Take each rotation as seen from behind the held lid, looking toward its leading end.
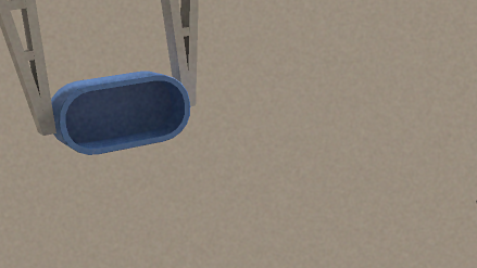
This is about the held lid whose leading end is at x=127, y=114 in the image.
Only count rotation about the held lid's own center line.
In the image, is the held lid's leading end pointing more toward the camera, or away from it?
Toward

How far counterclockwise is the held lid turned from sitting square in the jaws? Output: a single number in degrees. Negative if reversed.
1
